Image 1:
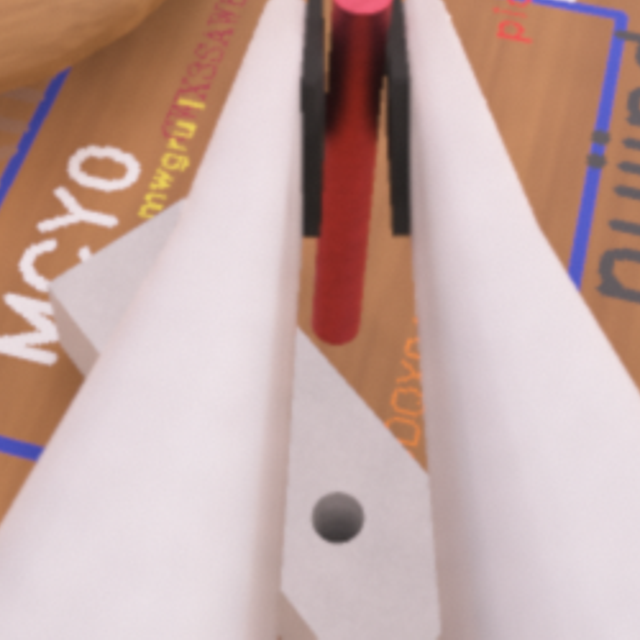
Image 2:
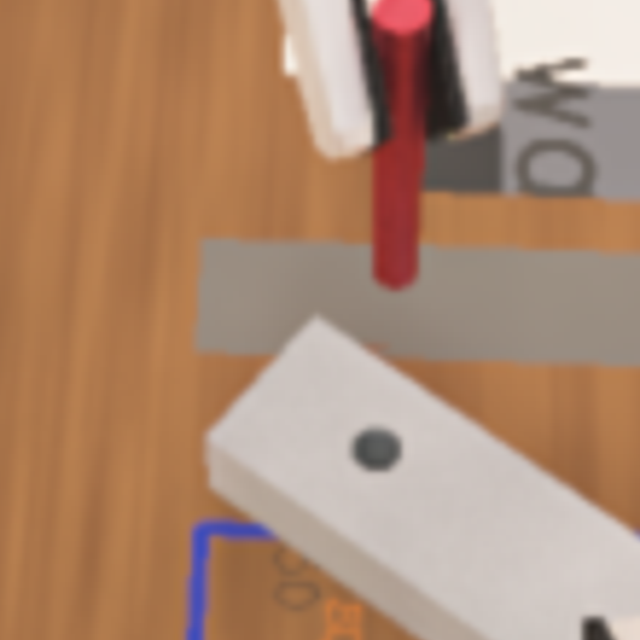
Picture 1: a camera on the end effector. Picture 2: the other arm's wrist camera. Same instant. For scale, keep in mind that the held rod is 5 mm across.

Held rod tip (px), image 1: (335, 324)
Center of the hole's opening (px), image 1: (337, 517)
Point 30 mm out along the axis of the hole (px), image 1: (338, 388)
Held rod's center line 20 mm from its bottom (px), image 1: (345, 200)
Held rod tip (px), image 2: (395, 269)
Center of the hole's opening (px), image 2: (376, 449)
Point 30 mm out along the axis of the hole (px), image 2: (386, 329)
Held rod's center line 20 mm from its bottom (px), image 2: (397, 171)
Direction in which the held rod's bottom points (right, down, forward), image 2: [0.03, 0.39, 0.92]
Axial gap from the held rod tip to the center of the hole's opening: 43 mm
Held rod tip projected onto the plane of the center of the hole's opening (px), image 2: (379, 449)
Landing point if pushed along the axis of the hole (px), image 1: (334, 517)

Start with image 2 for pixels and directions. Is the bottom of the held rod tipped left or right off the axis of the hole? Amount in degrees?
2 degrees right

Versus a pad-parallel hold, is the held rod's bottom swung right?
Yes

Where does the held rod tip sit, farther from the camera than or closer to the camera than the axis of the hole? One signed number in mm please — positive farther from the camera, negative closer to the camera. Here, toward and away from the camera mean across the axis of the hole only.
0

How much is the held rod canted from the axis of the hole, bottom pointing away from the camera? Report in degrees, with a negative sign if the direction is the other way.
3

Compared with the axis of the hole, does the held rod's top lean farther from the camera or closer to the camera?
Closer
